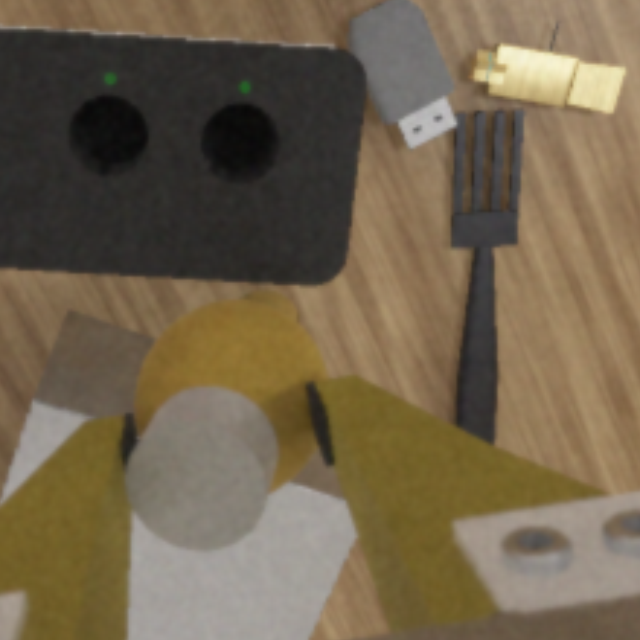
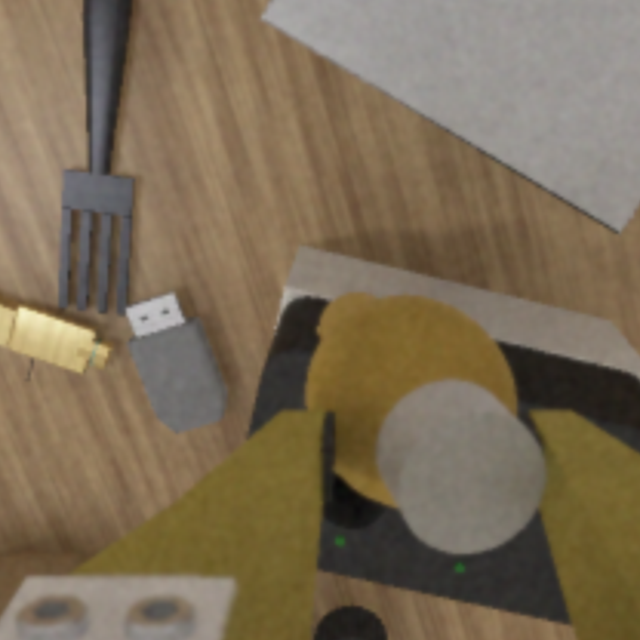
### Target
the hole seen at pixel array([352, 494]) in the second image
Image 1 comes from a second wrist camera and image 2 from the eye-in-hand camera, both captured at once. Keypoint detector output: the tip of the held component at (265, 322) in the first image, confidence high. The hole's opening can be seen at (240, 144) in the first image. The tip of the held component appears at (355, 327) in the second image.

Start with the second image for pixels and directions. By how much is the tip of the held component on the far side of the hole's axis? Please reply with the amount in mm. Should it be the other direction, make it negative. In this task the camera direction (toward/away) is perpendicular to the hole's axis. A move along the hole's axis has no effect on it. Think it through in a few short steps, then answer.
Tip at (355, 327), hole at (352, 494)
Gap along the axis ≈ 1.8 mm
Pushed straight in, it lands at (355, 324)
Its miss has a component of 169.6 px toward the camera
Scale that way ≈ 4.91 px/mm
Offset = 169.6 / 4.91 = 34.5 mm
Answer: -34.5
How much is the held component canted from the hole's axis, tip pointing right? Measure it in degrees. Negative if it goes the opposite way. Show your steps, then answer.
Tip at (355, 327)
50 mm back along its center line: (424, 419)
If it were straight, that would be at (349, 419)
The difference has a component of 74.7 px right
At about 7.09 px/mm, that's 74.7 / 7.09 = 10.5 mm
Its back end leans asin(10.5 / 50) = 12° that way, so its tip points left
Answer: -12
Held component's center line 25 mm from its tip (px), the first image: (247, 364)
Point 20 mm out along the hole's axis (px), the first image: (248, 155)
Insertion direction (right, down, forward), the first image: [0.00, -0.32, 0.95]
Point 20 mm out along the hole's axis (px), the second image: (350, 540)
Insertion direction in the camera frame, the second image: [0.00, -0.31, 0.95]
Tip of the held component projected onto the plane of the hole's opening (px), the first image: (264, 320)
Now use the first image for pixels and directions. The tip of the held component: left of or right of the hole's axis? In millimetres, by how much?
Right, 5.5 mm
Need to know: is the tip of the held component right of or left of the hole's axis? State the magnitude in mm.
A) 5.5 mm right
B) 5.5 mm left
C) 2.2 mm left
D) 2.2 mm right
A
